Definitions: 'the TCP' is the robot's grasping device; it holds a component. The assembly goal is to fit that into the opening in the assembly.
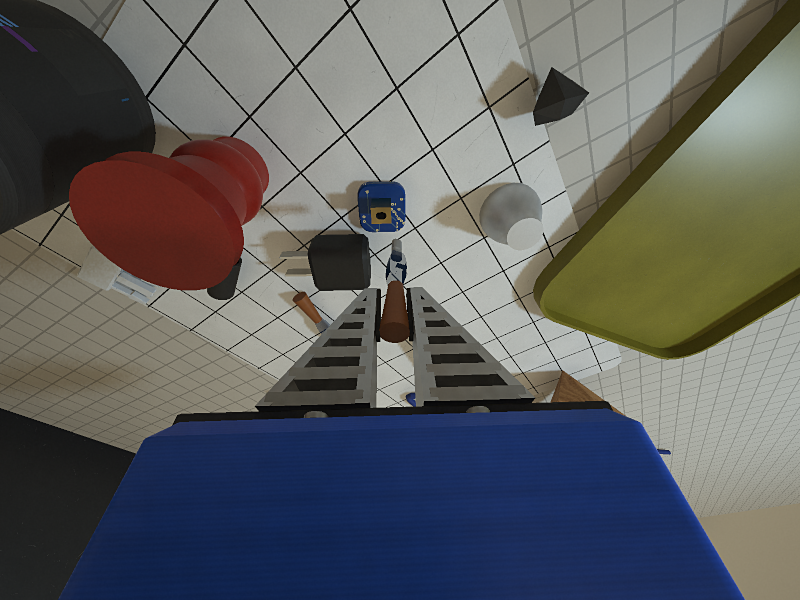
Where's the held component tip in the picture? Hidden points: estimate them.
(396, 242)
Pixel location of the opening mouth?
(381, 215)
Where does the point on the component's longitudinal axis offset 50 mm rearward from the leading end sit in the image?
(394, 313)
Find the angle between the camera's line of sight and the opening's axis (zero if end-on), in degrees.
25 degrees
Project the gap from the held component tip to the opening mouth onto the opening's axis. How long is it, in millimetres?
18.6 mm
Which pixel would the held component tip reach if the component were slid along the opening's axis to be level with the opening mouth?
(396, 224)
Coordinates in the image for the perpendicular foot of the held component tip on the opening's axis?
(380, 232)
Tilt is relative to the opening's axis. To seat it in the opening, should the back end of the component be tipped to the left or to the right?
right
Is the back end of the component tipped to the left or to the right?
left
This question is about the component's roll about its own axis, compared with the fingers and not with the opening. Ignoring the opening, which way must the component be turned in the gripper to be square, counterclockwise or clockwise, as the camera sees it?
It must be turned counterclockwise in the gripper.
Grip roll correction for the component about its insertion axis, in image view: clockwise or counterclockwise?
counterclockwise
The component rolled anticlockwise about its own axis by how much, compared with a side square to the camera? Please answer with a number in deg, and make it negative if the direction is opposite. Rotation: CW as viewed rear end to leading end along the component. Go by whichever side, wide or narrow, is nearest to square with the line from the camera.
-18
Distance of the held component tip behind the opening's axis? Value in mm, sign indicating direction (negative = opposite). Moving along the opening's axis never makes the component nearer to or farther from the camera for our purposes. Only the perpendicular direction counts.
5.0
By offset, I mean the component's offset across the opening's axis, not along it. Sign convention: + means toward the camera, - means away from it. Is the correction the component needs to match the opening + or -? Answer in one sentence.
The correction is +.
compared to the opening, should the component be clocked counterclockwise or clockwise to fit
counterclockwise
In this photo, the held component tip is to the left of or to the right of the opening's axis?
right
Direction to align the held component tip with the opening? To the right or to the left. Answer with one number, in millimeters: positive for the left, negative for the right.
7.8
